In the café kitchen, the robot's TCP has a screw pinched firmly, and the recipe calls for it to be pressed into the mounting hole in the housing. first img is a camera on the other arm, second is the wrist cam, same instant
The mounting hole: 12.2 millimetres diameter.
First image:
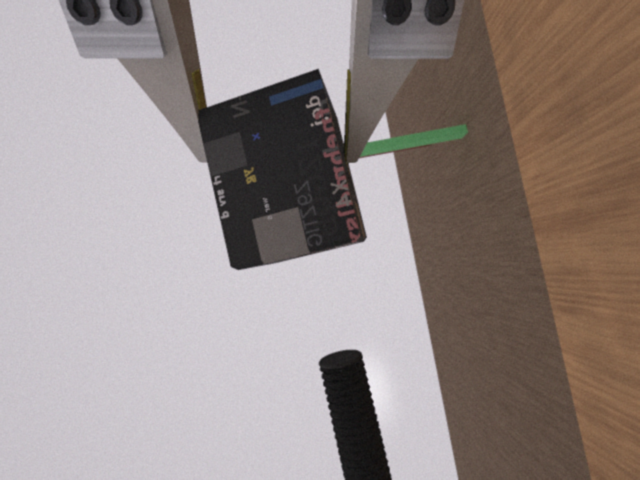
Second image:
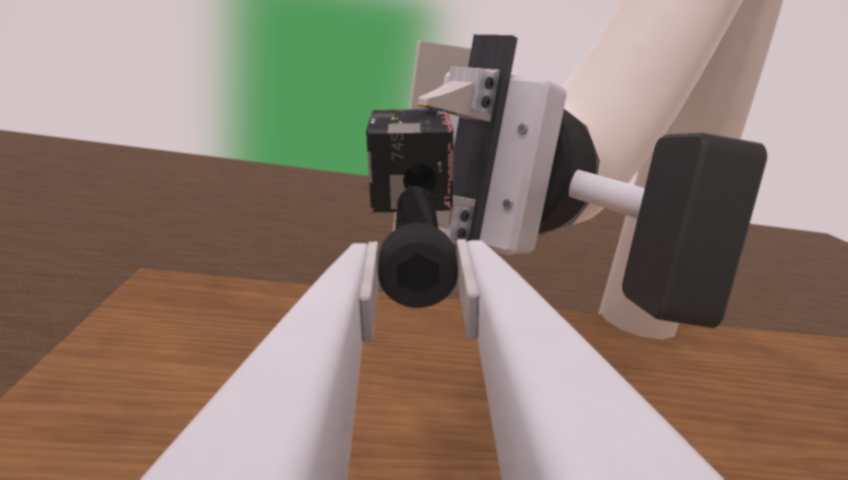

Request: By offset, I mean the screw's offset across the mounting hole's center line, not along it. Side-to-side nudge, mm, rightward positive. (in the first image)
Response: 1 mm
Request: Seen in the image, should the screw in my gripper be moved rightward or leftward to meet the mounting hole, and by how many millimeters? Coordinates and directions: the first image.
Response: Rightward, 1 mm
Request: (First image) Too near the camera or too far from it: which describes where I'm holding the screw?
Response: Too far from it.
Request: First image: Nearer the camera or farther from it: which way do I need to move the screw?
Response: Nearer the camera.
